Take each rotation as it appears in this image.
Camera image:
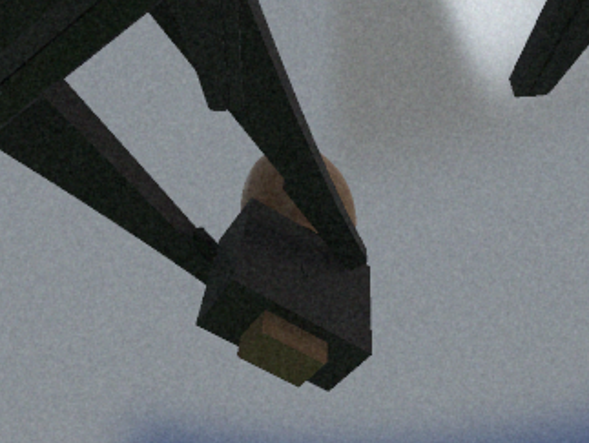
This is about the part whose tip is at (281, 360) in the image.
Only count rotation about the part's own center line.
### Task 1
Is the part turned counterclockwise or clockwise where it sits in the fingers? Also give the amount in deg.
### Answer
Counterclockwise, 22°
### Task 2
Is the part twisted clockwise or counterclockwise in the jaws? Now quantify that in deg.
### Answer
Counterclockwise, 22°
